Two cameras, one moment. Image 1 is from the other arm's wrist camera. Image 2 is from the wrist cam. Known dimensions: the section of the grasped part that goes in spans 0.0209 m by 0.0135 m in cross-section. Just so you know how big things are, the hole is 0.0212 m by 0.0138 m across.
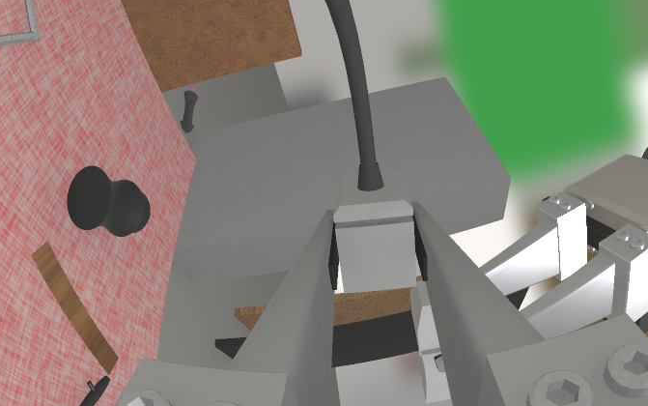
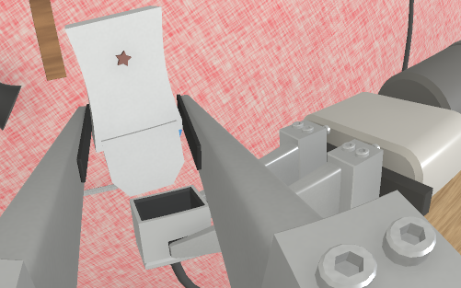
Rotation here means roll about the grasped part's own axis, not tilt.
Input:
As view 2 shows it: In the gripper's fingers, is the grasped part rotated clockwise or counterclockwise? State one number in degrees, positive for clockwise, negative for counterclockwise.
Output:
-9.5

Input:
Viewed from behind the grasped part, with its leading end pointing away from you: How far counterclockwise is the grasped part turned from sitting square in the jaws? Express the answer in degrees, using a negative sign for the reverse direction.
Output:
+9.5
